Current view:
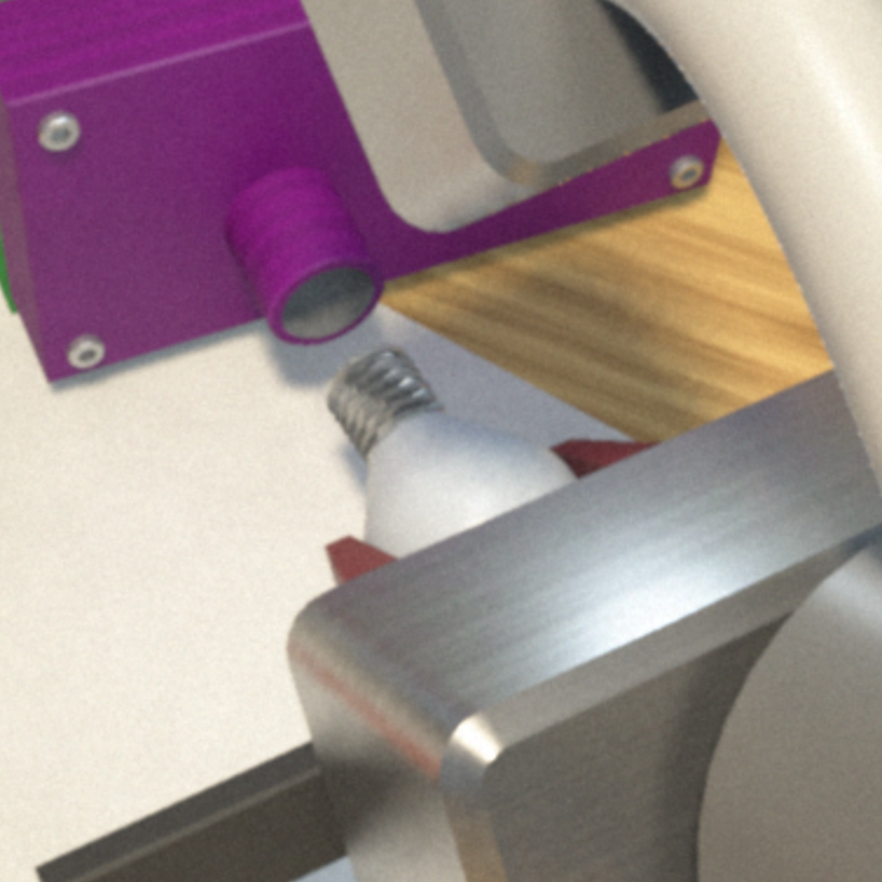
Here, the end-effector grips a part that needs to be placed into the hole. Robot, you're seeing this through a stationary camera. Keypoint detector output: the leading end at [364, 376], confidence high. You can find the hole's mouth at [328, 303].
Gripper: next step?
Tilt the part's tail end 5° left and 2° toward the camera, pivoting on its leading end. Shift the part 1 mm toward the camera. Then slide it straight in.

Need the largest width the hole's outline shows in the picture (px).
99 px

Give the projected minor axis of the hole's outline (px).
59 px

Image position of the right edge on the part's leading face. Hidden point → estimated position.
[404, 351]

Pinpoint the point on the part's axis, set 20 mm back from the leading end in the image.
[446, 496]

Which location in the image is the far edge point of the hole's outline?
[341, 329]

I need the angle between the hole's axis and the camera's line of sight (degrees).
53°

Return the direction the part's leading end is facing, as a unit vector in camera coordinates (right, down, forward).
[-0.46, -0.74, 0.49]

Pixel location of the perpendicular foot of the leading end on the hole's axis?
[364, 372]

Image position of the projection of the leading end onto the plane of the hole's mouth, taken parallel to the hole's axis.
[328, 307]
